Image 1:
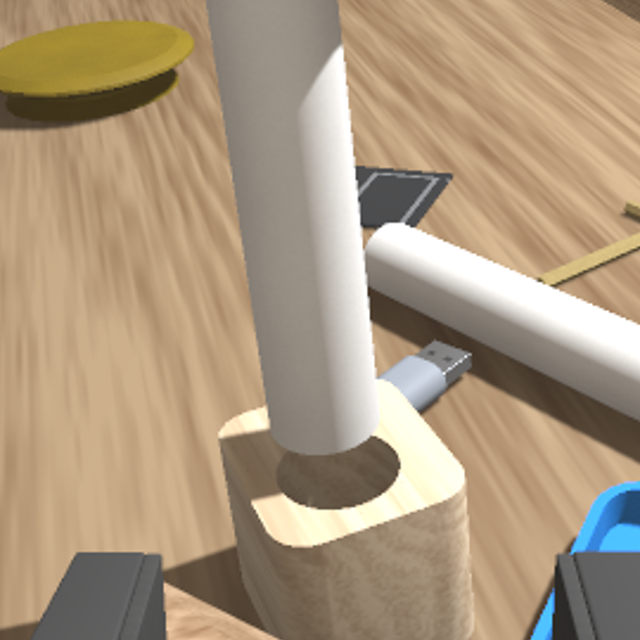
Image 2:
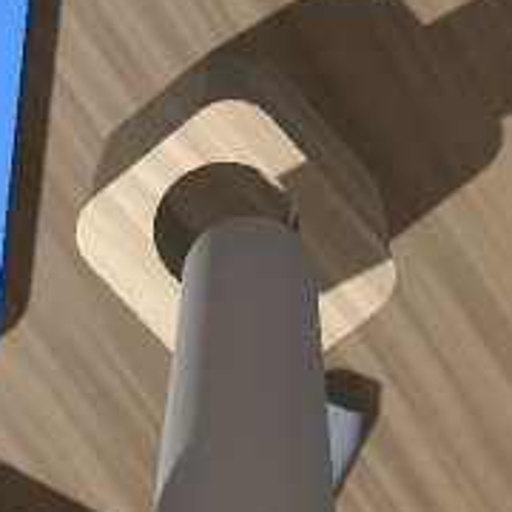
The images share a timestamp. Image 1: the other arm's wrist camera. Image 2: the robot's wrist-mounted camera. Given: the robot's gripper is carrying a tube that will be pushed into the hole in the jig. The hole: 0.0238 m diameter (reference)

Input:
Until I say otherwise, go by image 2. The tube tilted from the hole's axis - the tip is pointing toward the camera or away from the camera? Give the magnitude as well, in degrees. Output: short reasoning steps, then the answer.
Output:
If it were straight, the tube would be seen about 23° from end-on
It's seen about 23° from end-on
Its back end leans 23 - 23 = 0°
=> 0°
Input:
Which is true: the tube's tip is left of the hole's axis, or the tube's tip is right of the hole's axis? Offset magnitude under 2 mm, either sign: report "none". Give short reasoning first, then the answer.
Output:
Tip at (249, 278), hole at (226, 231)
Gap along the axis ≈ 6.7 mm
Pushed straight in, it lands at (250, 262)
Its miss has a component of 24.9 px right
Scale that way ≈ 6.15 px/mm
Offset = 24.9 / 6.15 = 4.0 mm
=> Right
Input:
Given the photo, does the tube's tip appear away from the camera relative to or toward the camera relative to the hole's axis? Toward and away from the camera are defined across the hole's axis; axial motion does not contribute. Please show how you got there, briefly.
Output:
Image 2: tip at (249, 278), hole at (226, 231)
Image 1: tip at (324, 421), hole at (337, 468)
Let g be the gap along the axis, d the offset away from image 2's camera, and s the offset to the right in image 2
s ≈ 4.1 mm
In image 2 it looks 7.2 mm out along the axis: 0.36 g + 0.93 d - 0.02 s = 7.2
In image 1 it looks 9.2 mm out along the axis: 0.79 g + 0.55 d + 0.26 s = 9.2
Solving: g = 6.6 mm, d = 5.3 mm
=> Away
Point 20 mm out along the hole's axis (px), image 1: (327, 380)
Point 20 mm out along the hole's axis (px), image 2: (223, 279)
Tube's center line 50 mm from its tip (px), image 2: (246, 429)
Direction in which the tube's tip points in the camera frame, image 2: [0.00, -0.31, 0.95]
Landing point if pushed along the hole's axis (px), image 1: (328, 449)
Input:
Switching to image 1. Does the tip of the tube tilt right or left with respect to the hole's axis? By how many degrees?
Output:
0°
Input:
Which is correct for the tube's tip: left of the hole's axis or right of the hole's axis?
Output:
Left
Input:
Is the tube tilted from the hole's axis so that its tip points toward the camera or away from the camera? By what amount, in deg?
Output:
0°
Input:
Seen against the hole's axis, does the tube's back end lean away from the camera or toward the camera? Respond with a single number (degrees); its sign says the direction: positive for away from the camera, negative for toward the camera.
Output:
0
